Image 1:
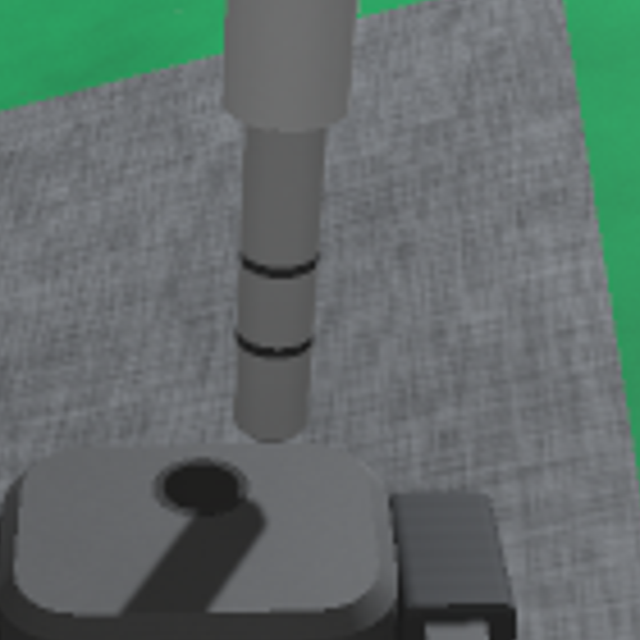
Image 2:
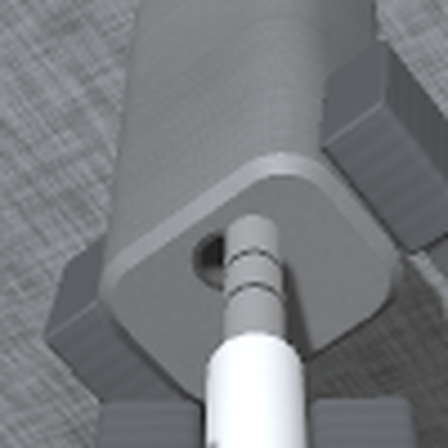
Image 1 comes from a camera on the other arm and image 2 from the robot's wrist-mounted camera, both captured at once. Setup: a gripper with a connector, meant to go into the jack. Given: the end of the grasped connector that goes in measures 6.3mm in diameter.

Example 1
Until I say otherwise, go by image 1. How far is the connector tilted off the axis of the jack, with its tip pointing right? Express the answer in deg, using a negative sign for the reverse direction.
-2

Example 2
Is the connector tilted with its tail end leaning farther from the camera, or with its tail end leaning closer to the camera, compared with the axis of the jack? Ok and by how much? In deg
Farther, 1°

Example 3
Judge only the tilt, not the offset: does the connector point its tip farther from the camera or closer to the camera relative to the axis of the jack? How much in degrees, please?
Closer, 1°

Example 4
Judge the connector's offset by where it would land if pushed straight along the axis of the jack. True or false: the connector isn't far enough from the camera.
False

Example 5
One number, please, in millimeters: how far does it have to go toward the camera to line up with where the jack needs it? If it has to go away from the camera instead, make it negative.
+2.7 mm

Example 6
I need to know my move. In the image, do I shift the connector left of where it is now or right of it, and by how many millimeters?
Left of it, 5.9 mm

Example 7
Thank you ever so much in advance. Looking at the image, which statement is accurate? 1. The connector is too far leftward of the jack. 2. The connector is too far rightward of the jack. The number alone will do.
2
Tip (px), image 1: (270, 428)
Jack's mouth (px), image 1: (201, 487)
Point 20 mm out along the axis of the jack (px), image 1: (198, 286)
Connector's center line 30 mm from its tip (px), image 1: (286, 102)
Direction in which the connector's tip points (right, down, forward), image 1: [-0.01, 0.76, 0.65]
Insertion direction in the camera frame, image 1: [0.02, 0.75, 0.66]
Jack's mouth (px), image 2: (226, 260)
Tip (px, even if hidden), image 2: (253, 236)
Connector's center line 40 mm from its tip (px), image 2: (256, 428)
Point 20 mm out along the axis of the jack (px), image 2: (223, 354)
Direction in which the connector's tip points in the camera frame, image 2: [0.01, -0.55, 0.83]
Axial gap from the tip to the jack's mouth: 4.2 mm
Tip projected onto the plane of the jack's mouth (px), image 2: (253, 218)
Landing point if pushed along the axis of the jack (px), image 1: (269, 468)
